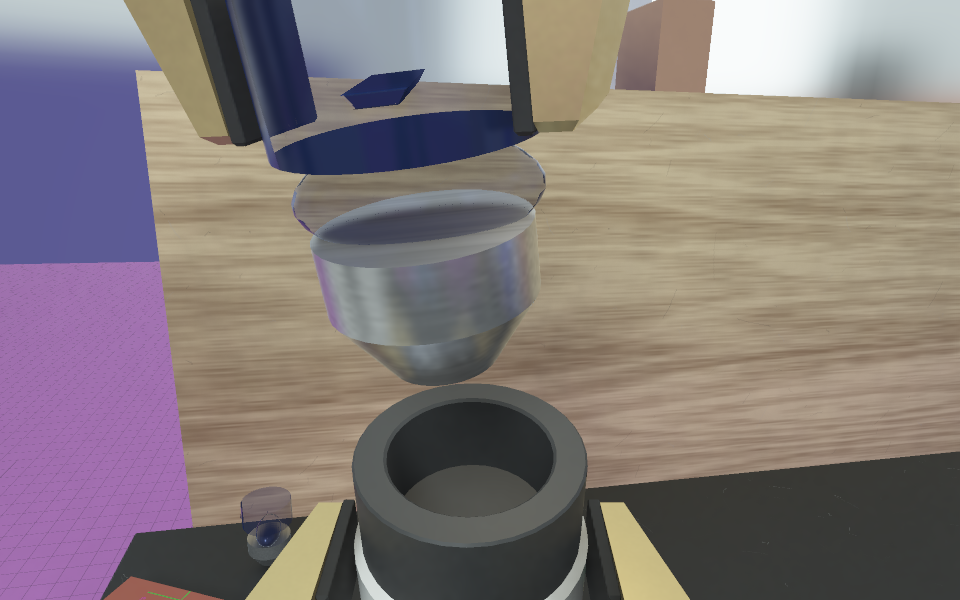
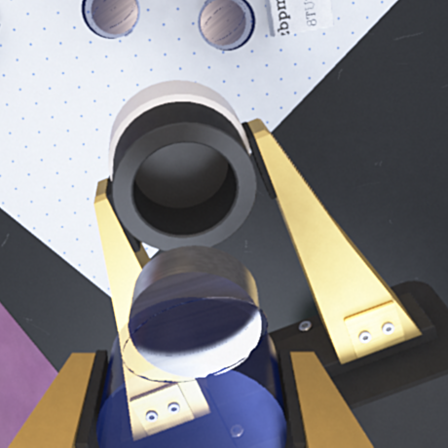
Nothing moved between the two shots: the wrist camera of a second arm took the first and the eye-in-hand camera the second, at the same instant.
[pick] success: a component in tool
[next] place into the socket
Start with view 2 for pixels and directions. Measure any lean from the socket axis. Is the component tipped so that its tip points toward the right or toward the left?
Its tip points toward the right.
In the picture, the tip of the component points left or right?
right
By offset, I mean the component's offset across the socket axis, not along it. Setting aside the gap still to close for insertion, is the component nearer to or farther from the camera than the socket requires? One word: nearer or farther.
farther
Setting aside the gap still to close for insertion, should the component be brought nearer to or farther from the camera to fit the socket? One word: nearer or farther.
nearer
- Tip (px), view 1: (445, 355)
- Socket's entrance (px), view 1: (470, 450)
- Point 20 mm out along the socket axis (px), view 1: (468, 351)
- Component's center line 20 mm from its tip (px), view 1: (422, 219)
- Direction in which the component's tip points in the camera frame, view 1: [0.11, 0.89, 0.44]
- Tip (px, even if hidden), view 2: (195, 272)
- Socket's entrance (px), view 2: (185, 191)
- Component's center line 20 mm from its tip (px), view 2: (194, 328)
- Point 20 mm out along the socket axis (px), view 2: (192, 229)
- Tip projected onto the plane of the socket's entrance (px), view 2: (186, 220)
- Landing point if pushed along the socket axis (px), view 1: (450, 487)
